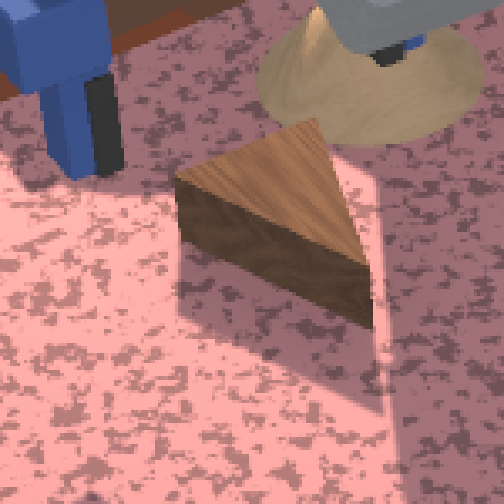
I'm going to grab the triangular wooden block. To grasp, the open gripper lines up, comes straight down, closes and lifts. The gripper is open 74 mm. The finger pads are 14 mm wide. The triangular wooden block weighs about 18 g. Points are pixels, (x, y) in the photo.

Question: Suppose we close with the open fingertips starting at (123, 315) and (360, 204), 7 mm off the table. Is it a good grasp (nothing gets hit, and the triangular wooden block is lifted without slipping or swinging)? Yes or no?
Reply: Yes
